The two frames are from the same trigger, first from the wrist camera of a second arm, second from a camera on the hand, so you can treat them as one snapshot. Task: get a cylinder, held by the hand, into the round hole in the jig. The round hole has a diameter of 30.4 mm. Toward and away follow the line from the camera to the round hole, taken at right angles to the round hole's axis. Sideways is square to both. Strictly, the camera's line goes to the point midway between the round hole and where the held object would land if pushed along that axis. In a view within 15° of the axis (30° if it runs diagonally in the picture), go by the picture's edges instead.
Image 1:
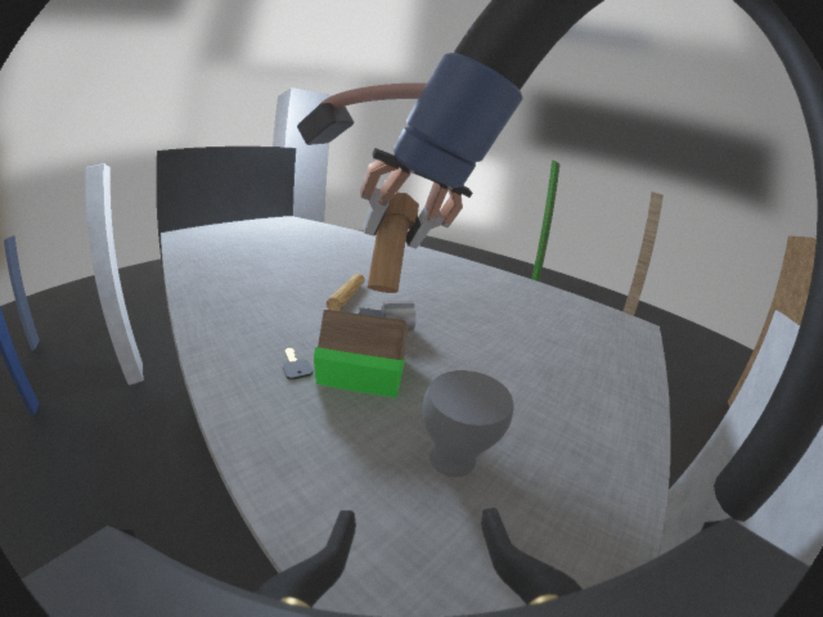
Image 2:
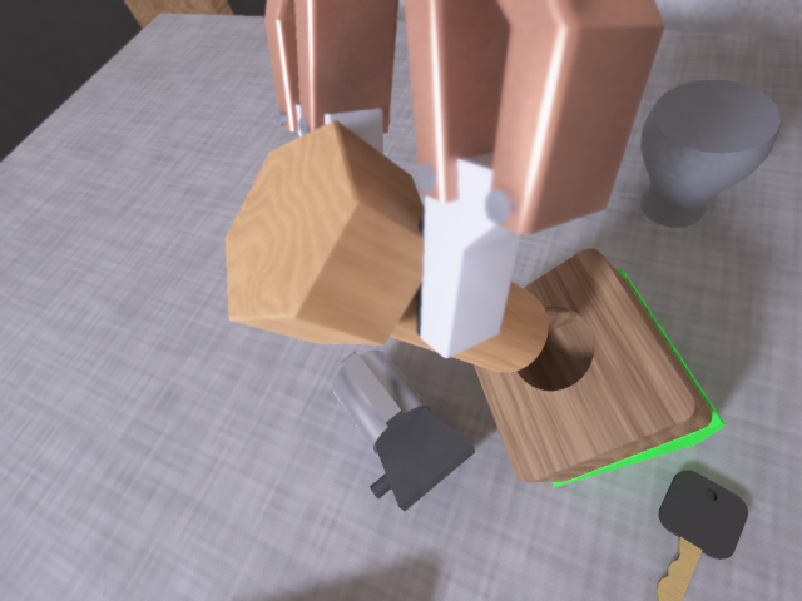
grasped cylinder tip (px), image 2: (507, 329)
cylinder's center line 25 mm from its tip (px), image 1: (387, 261)
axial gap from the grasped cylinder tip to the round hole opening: 27.1 mm
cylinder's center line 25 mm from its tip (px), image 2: (462, 308)
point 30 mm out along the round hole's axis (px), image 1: (381, 285)
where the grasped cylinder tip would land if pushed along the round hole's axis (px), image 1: (377, 320)
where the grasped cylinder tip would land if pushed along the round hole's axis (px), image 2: (544, 347)
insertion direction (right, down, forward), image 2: [0.65, 0.28, 0.71]
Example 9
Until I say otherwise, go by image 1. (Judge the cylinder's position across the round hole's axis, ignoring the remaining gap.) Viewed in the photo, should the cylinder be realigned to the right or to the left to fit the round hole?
Left
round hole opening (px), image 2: (550, 347)
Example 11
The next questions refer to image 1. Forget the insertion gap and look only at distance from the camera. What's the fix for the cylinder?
Move it toward the camera.
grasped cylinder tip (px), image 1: (382, 289)
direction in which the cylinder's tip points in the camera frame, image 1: [-0.13, 0.98, -0.15]
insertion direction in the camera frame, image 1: [-0.13, 0.98, -0.15]
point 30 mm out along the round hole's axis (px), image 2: (509, 327)
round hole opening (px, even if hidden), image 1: (376, 320)
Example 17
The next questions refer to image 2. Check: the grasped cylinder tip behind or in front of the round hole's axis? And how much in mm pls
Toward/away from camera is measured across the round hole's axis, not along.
2.2 mm behind
